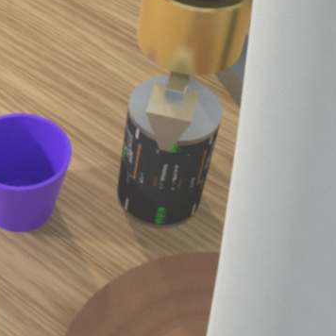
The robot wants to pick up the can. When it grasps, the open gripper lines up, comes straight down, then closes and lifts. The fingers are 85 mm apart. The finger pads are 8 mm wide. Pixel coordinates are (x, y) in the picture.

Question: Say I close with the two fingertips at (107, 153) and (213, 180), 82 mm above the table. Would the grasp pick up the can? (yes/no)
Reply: no
